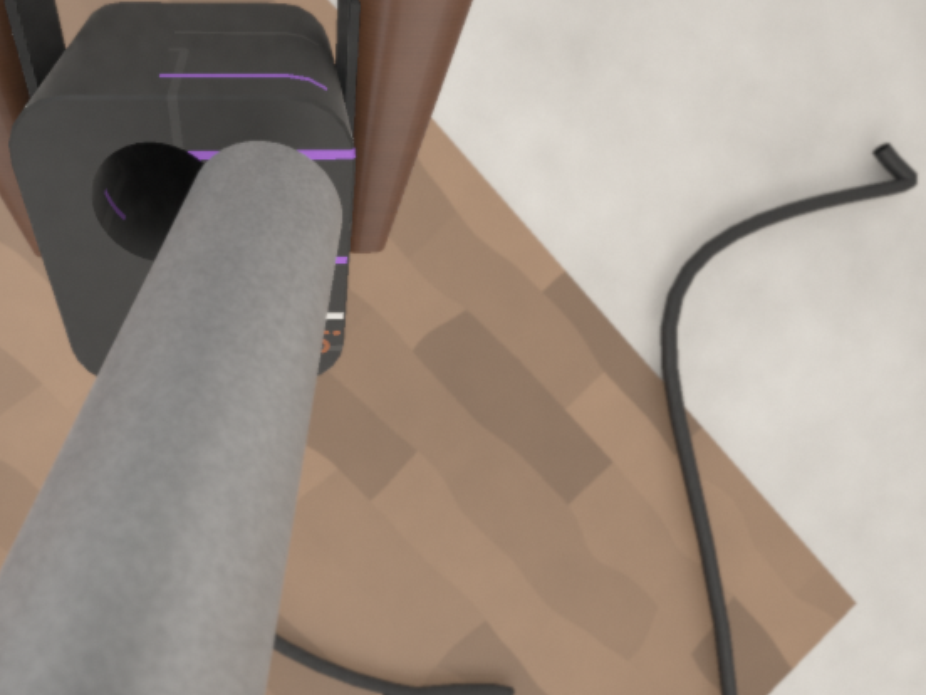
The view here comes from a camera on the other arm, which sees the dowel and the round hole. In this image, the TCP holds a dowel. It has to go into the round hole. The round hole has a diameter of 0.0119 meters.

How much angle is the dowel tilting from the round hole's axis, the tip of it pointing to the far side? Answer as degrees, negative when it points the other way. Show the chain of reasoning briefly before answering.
If it were straight, the dowel would be seen about 29° from end-on
It's seen about 33° from end-on
Its rear end leans 33 - 29 = 4° to the far side, so its tip points to the near side
Answer: -4
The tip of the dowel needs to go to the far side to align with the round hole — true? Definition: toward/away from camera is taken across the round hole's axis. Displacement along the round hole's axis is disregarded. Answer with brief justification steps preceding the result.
Tip at (266, 214), round hole at (160, 206)
Gap along the axis ≈ 8.8 mm
Pushed straight in, it lands at (266, 163)
Its miss has a component of 61.6 px to the near side
Scale that way ≈ 10.41 px/mm
Offset = 61.6 / 10.41 = 5.9 mm
Answer: Yes
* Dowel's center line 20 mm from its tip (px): (205, 407)
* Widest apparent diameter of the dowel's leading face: 153 px
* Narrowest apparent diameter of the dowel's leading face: 130 px
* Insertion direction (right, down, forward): [-0.06, -0.69, 0.72]
